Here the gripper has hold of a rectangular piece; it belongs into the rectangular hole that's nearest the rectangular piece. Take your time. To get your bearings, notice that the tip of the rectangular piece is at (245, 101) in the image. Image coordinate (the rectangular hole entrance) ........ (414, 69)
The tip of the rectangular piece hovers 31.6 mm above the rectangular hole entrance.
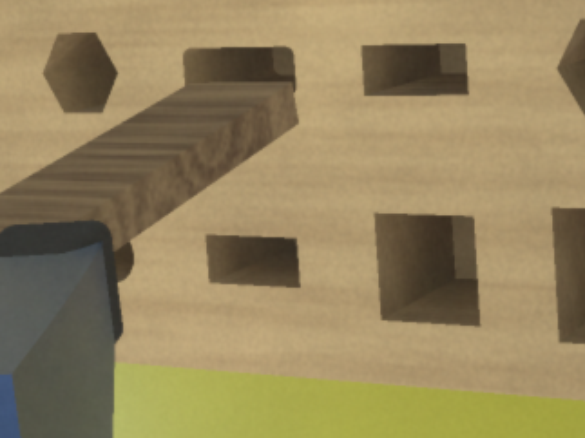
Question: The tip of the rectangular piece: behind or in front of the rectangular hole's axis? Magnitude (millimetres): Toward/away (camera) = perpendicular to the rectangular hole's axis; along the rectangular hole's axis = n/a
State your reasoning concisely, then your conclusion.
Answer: Tip at (245, 101), rectangular hole at (414, 69)
Gap along the axis ≈ 31.6 mm
Pushed straight in, it lands at (381, 66)
Its miss has a component of 30.4 px away from the viewer
Scale that way ≈ 7.07 px/mm
Offset = 30.4 / 7.07 = 4.3 mm
Final answer: behind, 4.3 mm

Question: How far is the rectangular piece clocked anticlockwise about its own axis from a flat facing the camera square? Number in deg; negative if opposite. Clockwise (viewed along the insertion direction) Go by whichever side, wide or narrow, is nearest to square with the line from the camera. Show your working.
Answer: Across its tip, its midline runs from (242, 81) to (249, 122)
Square to the camera, that would run from (234, 83) to (257, 120)
So it's rolled about 27° clockwise
Final answer: -27

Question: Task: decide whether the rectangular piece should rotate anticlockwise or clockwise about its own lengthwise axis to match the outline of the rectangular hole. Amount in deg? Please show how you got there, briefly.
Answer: Across its tip, its midline runs from (242, 81) to (249, 122)
Matched to the rectangular hole, that would run from (242, 81) to (249, 122)
So it's rolled about 0°
Final answer: 0 degrees

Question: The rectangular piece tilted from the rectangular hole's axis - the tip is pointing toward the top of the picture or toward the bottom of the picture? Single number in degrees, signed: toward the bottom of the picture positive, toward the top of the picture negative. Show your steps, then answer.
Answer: Tip at (245, 101)
30 mm back along its center line: (78, 207)
If it were straight, that would be at (67, 148)
The difference has a component of 60.5 px toward the bottom of the picture
At about 10.96 px/mm, that's 60.5 / 10.96 = 5.5 mm
Its rear end leans asin(5.5 / 30) = 11° that way, so its tip points toward the top of the picture
Final answer: -11

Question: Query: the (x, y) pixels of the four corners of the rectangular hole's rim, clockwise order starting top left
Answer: (360, 45), (465, 43), (468, 95), (364, 95)

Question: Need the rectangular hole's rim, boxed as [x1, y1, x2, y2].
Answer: [360, 43, 468, 95]

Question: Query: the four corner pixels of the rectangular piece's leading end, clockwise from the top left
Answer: (192, 81), (293, 81), (300, 122), (199, 122)

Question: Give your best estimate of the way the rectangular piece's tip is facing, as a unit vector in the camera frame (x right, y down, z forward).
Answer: [0.39, -0.29, 0.88]
